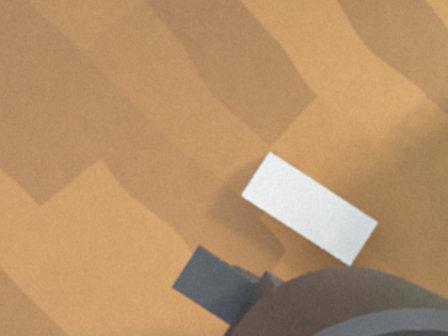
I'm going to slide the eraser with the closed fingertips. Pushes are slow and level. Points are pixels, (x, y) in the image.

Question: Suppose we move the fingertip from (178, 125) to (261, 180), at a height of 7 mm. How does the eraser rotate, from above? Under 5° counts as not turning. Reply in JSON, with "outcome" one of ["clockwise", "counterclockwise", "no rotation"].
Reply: {"outcome": "no rotation"}
